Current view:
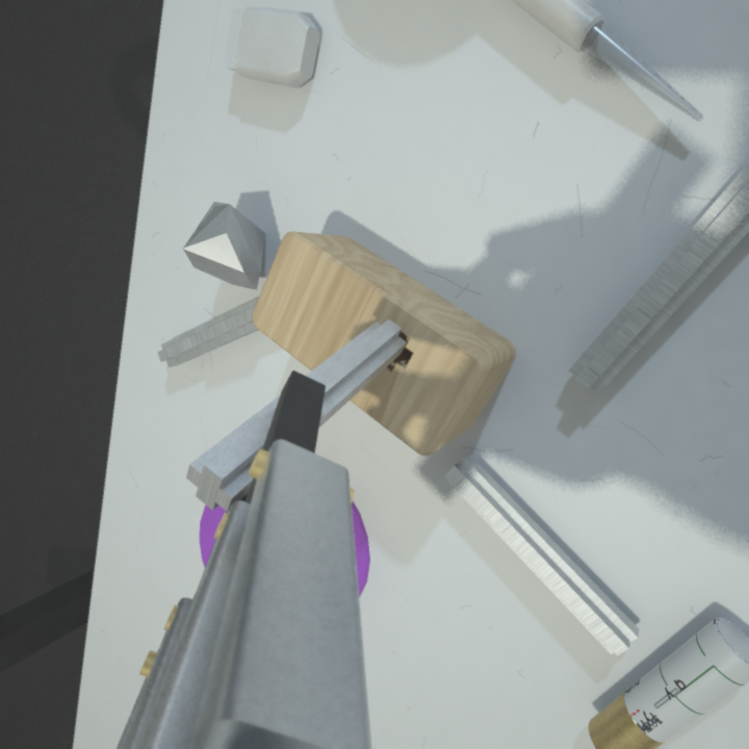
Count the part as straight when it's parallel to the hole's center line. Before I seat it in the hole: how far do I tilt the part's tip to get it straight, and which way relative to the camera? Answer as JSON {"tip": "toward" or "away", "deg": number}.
{"tip": "away", "deg": 6}

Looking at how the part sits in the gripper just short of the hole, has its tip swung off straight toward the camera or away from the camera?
Its tip has swung 6° toward the camera.

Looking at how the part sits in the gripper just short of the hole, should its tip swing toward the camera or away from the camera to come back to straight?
Its tip should swing 6° away from the camera.

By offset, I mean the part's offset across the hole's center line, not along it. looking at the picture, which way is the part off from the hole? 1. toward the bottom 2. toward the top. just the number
2

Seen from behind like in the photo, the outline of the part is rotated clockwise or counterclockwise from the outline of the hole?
clockwise

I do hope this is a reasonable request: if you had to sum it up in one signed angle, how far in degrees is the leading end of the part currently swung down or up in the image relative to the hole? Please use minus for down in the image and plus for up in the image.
+16°
